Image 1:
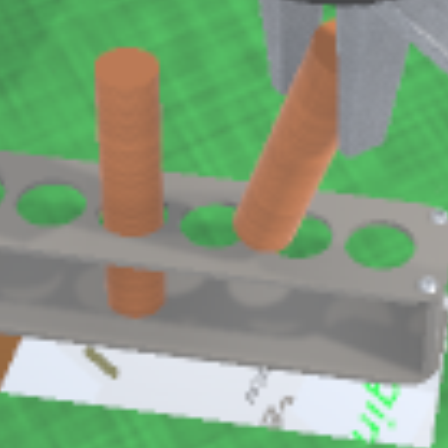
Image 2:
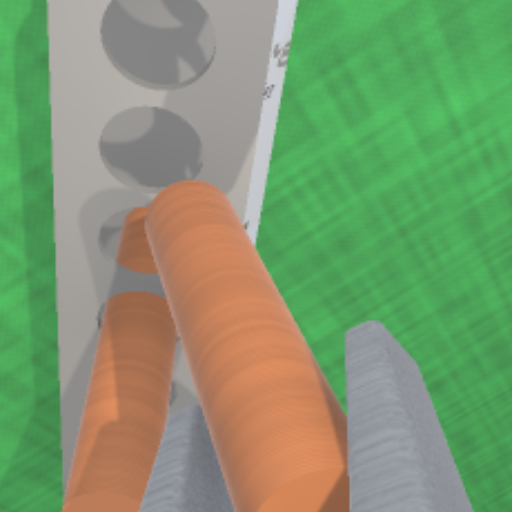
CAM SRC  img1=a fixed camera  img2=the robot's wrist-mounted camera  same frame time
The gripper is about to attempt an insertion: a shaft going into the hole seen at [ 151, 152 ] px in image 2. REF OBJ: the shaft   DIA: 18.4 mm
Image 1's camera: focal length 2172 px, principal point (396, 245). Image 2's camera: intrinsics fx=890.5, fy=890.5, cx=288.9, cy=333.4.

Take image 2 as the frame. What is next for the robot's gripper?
Swing the shaft's rear end 12.1 deg left and 16.7 deg to the far side, pivoting on its tip. Move the shaft 0.0100 m left and 0.0080 m to the near side. Then push it straight in.

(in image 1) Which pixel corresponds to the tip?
(264, 225)

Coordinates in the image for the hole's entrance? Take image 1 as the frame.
(297, 233)

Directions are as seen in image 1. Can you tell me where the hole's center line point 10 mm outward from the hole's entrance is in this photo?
(298, 209)

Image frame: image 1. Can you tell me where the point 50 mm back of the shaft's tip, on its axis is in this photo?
(306, 134)

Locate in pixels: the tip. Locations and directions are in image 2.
(190, 222)

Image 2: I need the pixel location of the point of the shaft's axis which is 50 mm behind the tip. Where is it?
(244, 349)

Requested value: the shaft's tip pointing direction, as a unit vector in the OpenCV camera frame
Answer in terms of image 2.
[-0.26, -0.51, 0.82]

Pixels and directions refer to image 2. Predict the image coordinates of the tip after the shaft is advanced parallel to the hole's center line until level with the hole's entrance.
(194, 191)

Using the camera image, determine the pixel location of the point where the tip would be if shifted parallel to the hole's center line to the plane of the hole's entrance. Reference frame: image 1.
(263, 251)

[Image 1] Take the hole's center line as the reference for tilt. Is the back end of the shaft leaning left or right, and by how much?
Right, 13.2°

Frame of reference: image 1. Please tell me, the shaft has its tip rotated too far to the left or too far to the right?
Too far to the left.
